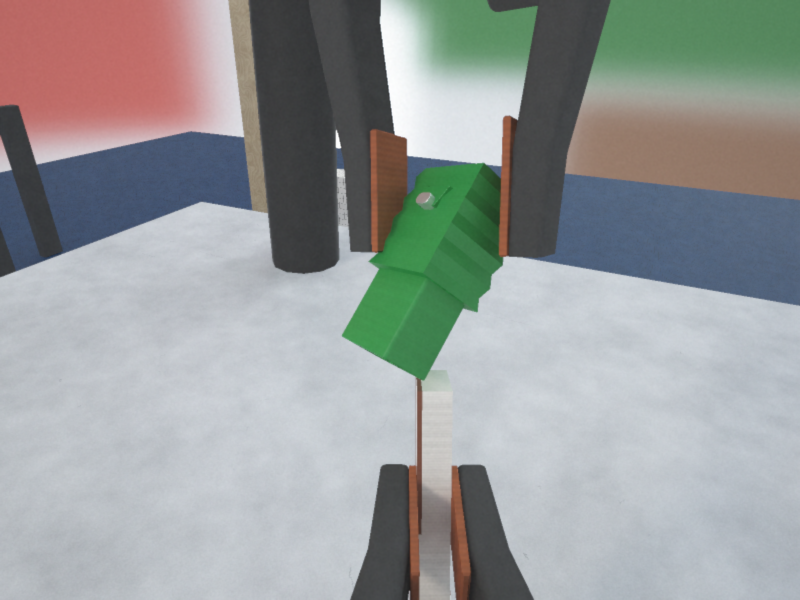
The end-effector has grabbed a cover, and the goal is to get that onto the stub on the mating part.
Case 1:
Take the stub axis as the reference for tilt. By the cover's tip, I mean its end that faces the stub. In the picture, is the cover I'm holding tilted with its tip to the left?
Yes

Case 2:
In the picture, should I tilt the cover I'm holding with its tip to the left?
No

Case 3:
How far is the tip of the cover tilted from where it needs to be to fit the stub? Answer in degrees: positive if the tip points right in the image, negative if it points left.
-29°

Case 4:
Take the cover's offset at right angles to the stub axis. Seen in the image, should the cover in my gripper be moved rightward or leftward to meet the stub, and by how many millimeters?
Rightward, 14.4 mm

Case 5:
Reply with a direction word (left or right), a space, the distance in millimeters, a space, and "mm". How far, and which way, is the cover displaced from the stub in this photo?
left 14.4 mm

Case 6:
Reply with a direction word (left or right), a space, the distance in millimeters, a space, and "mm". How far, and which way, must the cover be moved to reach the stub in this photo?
right 14.4 mm

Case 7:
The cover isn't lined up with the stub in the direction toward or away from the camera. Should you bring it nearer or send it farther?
Farther

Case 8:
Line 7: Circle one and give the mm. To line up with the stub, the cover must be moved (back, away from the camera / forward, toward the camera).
Back, away from the camera, 2.5 mm

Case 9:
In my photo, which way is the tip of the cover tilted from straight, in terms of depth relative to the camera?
Toward the camera

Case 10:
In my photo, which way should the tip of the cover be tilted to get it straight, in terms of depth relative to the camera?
Away from the camera
